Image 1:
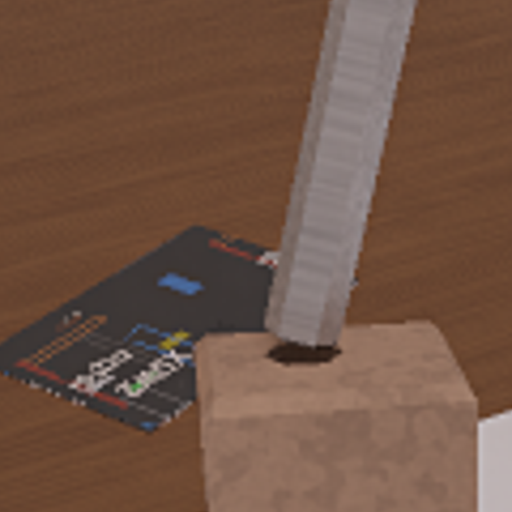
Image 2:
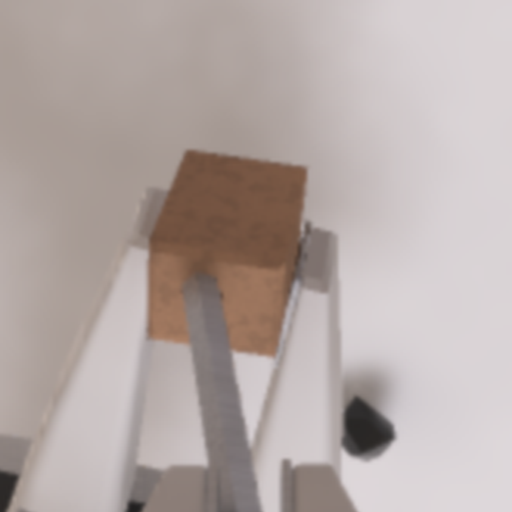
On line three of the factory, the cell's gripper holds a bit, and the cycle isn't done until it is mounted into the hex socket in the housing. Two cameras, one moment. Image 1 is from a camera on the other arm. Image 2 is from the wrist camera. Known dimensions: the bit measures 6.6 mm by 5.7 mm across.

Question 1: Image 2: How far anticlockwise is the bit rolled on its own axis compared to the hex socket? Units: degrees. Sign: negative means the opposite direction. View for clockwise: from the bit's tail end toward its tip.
-14

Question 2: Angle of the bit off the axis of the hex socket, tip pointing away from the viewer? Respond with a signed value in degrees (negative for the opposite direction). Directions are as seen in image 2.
+6

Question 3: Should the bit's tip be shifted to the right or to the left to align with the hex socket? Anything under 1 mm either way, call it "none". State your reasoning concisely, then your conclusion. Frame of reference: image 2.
Tip at (200, 288), hex socket at (202, 293)
Gap along the axis ≈ 0.8 mm
Pushed straight in, it lands at (201, 285)
Its miss has a component of 2.7 px to the left
Scale that way ≈ 6.17 px/mm
Offset = 2.7 / 6.17 = 0.4 mm
Answer: none

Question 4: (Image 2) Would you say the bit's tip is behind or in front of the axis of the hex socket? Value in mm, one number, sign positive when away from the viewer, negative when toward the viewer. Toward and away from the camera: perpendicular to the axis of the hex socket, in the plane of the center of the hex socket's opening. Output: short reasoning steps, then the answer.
Image 2: tip at (200, 288), hex socket at (202, 293)
Image 1: tip at (300, 338), hex socket at (303, 352)
Let g be the gap along the axis, d the offset away from image 2's camera, and s the offset to the right in image 2
s ≈ -0.4 mm
In image 2 it looks -0.8 mm out along the axis: 0.55 g + 0.83 d = -0.8
In image 1 it looks 1.2 mm out along the axis: 0.95 g - 0.32 d - 0.05 s = 1.2
Solving: g = 0.8 mm, d = -1.5 mm
Answer: -1.5

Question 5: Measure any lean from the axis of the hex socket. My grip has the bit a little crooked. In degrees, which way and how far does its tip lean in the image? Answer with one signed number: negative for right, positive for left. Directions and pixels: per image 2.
14°

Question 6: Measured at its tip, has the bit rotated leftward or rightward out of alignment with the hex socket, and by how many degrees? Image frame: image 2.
Leftward, 14°
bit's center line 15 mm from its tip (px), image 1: (337, 166)
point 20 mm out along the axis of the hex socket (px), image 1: (292, 115)
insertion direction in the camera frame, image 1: [0.02, 0.89, 0.46]
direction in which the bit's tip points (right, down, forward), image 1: [-0.23, 0.90, 0.38]
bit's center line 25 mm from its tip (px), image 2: (215, 375)
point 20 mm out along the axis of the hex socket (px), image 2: (179, 364)
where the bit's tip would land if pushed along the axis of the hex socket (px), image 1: (300, 347)

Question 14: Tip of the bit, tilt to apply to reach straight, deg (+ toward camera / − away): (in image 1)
-4°
